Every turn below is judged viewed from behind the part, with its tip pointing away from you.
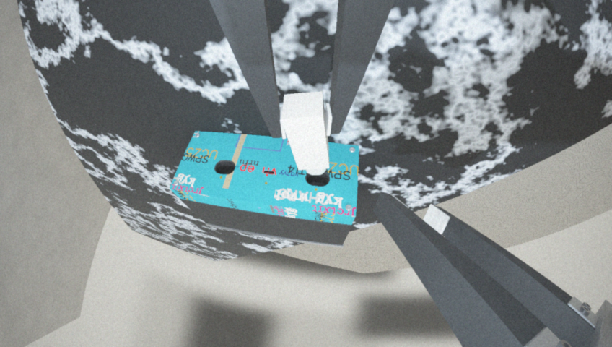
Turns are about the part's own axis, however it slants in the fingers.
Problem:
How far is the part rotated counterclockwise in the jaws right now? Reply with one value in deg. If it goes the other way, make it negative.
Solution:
-6
